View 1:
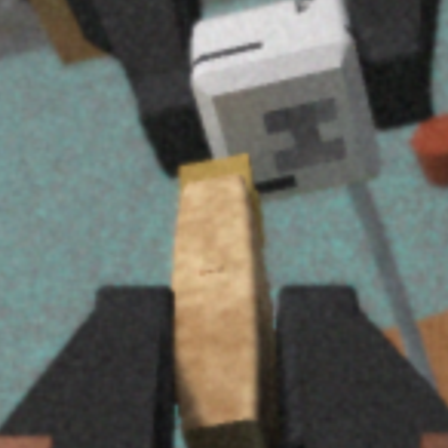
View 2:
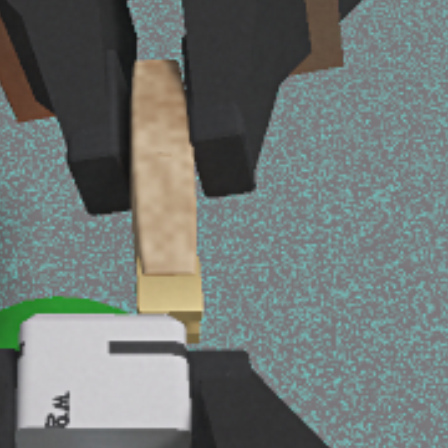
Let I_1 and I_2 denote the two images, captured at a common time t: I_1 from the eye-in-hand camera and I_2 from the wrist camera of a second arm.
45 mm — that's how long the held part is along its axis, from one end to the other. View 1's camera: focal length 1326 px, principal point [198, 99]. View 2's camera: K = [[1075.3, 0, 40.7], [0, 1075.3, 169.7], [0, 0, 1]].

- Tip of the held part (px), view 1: [221, 187]
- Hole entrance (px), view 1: [305, 136]
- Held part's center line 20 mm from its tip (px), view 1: [224, 291]
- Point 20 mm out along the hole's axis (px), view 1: [318, 233]
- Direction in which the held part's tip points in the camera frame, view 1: [0.00, -0.49, 0.87]
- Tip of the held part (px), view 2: [170, 327]
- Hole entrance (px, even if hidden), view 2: [86, 348]
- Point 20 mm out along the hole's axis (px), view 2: [86, 222]
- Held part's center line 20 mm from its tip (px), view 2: [162, 206]
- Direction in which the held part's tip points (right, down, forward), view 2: [-0.03, 0.77, -0.64]
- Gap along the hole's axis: 0.42 cm
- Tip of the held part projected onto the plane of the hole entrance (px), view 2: [171, 356]
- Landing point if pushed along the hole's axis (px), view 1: [220, 168]

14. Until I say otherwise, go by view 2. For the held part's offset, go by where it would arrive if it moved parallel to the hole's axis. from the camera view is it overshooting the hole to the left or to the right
to the right

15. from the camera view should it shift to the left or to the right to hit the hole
to the left

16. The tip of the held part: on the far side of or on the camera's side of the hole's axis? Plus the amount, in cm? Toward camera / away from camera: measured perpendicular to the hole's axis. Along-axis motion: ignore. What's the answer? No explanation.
0.23 cm to the far side

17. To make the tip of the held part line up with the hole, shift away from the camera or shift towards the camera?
Towards

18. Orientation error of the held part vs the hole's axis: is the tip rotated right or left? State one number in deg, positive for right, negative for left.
0

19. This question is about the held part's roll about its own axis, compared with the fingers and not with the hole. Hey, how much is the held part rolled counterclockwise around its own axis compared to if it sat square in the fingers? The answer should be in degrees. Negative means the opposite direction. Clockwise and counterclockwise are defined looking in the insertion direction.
13

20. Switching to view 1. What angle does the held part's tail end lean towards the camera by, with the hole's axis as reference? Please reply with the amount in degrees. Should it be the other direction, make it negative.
0
